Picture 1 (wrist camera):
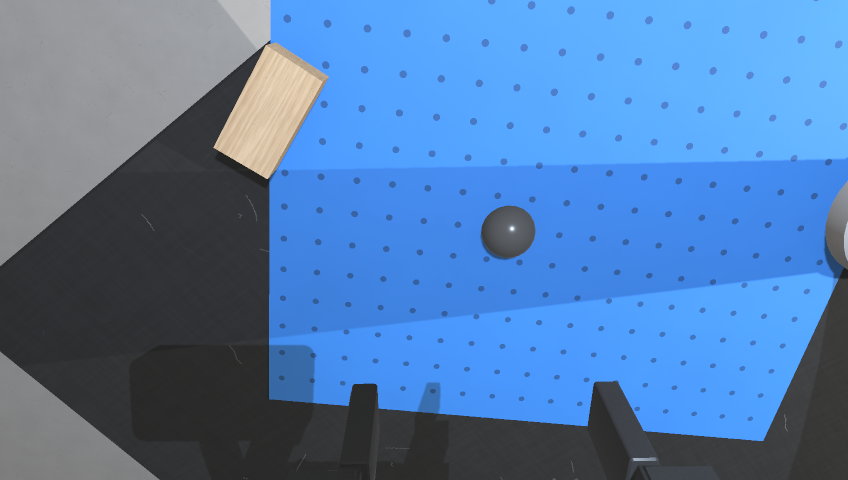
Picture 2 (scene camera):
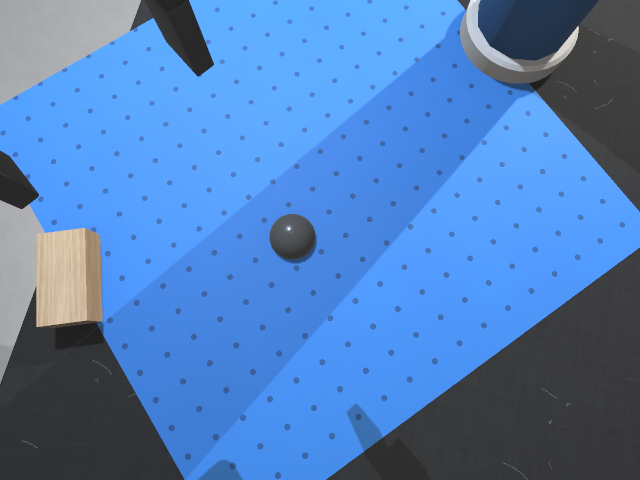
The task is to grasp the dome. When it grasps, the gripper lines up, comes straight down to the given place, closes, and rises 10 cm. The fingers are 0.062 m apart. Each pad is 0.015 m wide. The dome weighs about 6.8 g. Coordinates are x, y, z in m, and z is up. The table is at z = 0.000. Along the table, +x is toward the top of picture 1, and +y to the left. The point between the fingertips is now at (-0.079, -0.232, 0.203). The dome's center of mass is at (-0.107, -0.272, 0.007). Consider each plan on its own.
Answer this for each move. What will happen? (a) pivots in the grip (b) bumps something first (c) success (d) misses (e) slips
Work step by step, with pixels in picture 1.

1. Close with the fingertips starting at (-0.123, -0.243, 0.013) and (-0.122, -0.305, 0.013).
Open fingertips: (464, 261) and (560, 260)
Their height above the table: 0.013 m
Way in: clear.
The fingers overlap it by 0.003 m from their tips.
They meet a corner or a slope.
That's too steep for friction to hold.
Answer: e

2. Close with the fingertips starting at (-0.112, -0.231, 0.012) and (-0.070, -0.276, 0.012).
Open fingertips: (446, 245) and (522, 182)
Their height above the table: 0.012 m
Way in: clear.
Between the pads: nothing. They close 0.004 m to the side of it.
Answer: d

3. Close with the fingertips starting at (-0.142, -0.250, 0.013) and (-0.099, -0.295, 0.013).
Open fingertips: (475, 288) and (549, 227)
Their height above the table: 0.013 m
Way in: clear.
The fingers overlap it by 0.004 m from their tips.
They meet a corner or a slope.
That's too steep for friction to hold.
Answer: e
